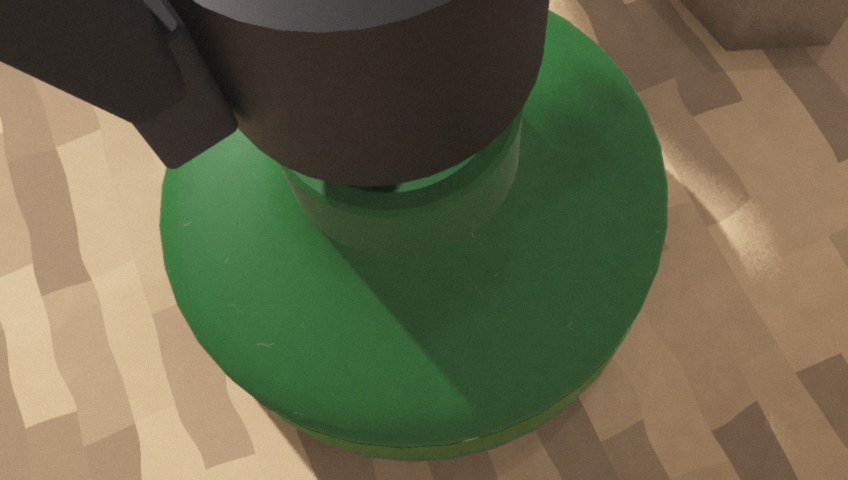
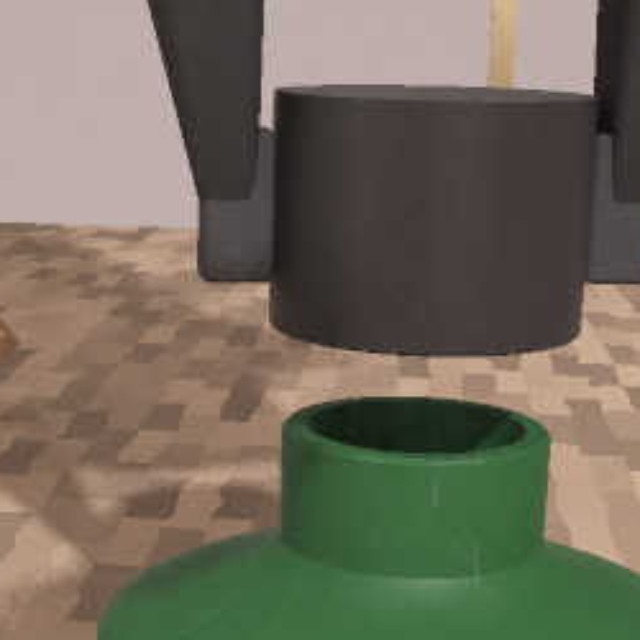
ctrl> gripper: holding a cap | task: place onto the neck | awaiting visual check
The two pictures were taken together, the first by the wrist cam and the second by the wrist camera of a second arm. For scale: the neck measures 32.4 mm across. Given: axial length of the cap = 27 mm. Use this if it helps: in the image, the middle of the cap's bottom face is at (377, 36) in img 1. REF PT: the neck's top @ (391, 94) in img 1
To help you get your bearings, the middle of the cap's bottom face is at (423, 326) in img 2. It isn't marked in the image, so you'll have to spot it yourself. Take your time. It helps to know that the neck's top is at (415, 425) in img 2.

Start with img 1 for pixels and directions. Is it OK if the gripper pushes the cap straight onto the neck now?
Yes. It's lined up and straight, so guide it straight on.
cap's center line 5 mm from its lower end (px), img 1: (371, 8)
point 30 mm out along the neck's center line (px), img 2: (427, 172)
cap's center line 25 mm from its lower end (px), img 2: (433, 109)
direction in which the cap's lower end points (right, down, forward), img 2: [-0.02, 0.96, 0.29]
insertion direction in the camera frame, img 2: [-0.02, 0.96, 0.29]
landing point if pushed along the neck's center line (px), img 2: (418, 425)
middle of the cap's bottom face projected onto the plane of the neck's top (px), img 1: (388, 94)
